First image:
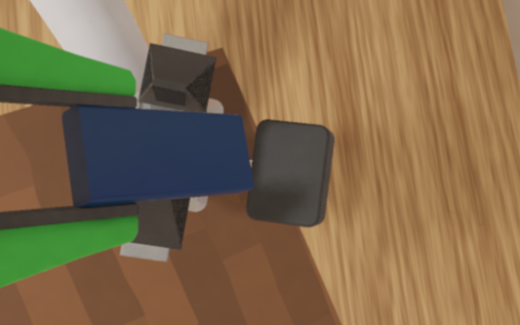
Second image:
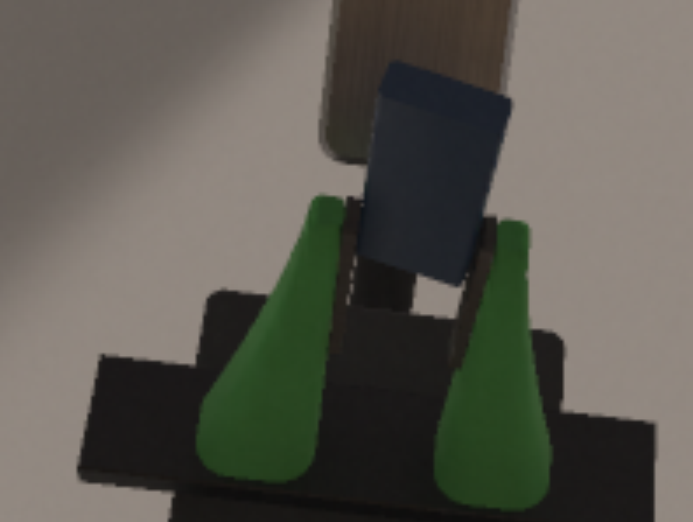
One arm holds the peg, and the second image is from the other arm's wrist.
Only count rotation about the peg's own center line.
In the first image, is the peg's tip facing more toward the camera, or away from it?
away

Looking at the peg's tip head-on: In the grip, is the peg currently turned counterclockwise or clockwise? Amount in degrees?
13° clockwise
